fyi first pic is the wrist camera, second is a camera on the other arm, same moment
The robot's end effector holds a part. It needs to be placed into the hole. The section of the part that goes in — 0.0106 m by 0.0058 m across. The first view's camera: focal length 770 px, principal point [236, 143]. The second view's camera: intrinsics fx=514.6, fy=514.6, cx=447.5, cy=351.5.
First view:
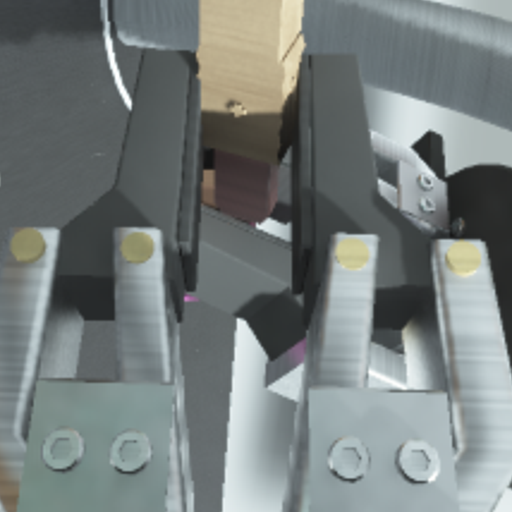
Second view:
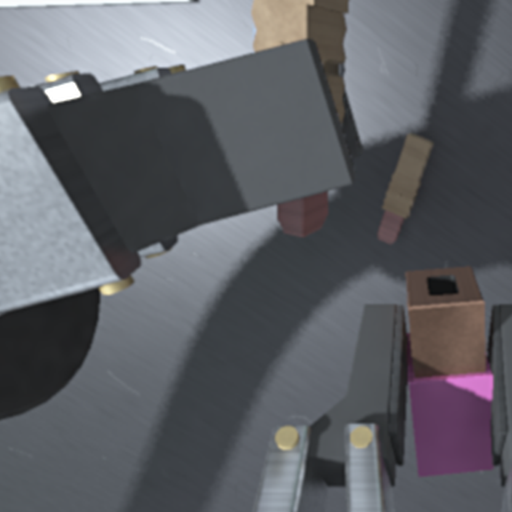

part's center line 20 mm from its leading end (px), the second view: [302, 122]
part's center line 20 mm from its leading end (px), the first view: [248, 127]
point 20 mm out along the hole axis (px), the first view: [202, 96]
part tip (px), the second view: [303, 230]
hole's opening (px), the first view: [204, 157]
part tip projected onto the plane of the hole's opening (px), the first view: [243, 263]

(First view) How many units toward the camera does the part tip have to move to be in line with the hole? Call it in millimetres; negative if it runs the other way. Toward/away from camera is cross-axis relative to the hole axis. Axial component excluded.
-28

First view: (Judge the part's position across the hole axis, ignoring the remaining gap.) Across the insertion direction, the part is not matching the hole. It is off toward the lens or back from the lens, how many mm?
Toward the lens, 28 mm.
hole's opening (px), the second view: [442, 285]
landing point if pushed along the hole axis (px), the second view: [319, 312]
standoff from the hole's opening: 19 mm
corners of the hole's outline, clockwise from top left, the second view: [425, 276], [454, 274], [460, 294], [428, 296]
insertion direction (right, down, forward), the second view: [0.05, 0.86, 0.51]
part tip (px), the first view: [245, 211]
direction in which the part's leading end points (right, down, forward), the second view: [-0.13, 0.86, 0.50]

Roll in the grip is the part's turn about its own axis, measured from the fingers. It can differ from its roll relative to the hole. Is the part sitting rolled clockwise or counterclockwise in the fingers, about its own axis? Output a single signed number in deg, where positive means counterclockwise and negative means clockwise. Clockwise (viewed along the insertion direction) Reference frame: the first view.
-20

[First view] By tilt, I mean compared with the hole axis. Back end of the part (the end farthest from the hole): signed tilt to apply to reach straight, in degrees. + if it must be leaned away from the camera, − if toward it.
-10°

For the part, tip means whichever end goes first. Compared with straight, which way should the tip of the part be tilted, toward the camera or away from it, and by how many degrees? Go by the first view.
Away from the camera, 10°

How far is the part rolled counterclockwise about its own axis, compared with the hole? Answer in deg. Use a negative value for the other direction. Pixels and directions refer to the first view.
-20

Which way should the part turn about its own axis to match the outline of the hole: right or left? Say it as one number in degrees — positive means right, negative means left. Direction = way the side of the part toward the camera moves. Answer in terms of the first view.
20

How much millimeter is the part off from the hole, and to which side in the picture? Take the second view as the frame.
28 mm to the left
